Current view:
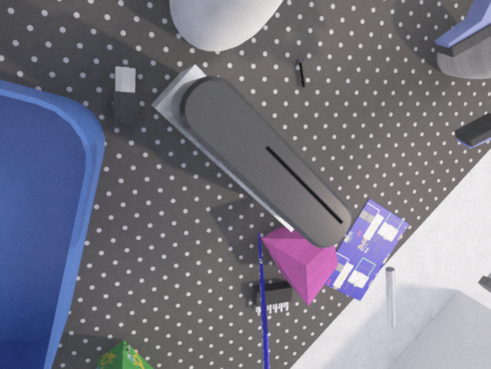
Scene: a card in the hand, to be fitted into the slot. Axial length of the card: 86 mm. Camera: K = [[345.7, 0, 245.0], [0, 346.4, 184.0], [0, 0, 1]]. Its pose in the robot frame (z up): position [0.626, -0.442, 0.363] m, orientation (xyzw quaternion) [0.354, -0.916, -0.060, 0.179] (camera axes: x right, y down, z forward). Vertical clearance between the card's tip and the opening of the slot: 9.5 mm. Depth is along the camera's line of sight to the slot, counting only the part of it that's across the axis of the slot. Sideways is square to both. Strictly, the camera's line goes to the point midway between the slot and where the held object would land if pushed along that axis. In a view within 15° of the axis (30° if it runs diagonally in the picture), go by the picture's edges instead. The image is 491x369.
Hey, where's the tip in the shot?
x=261, y=294
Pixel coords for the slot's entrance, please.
x=306, y=187
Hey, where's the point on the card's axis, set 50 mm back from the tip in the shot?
x=264, y=360
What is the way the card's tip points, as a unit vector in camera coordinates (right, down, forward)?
[0.03, -0.07, 1.00]
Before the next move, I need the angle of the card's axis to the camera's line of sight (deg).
22°
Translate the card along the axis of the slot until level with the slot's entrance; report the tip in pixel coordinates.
x=254, y=283
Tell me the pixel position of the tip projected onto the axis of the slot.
x=316, y=192
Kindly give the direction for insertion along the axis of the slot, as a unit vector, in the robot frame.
[0.00, 0.00, -1.00]
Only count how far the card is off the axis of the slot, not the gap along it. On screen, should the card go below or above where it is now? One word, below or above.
above
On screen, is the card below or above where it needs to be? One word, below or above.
below
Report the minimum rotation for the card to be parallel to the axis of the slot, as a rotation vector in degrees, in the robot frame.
[5, -20, 0]
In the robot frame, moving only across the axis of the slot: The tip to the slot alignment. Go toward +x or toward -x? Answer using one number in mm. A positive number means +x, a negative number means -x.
13.2
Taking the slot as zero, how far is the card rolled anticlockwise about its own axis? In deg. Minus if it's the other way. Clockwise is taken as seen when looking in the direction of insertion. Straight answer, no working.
-45
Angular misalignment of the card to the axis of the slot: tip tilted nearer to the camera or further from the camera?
further
